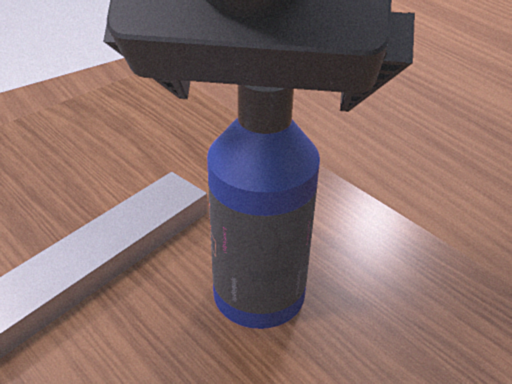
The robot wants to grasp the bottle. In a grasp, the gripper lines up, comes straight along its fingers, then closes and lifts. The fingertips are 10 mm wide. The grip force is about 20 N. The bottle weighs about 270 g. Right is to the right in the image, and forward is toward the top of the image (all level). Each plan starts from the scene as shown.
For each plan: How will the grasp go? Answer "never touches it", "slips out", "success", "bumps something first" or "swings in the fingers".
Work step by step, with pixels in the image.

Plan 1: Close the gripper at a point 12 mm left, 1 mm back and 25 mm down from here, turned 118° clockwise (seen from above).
Open fingertips: (195, 172) and (280, 105)
Their height above the table: 116 mm
Way in: clear.
The fingers overlap it by 11 mm from their tips.
They meet a corner or a slope.
That's too steep for friction to hold.
Answer: slips out

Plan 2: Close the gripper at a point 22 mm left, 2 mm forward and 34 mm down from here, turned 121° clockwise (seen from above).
Open fingertips: (174, 180) and (266, 116)
Their height above the table: 107 mm
Way in: clear.
The fingers overlap it by 8 mm from their tips.
They meet a corner or a slope.
That's too steep for friction to hold.
Answer: slips out
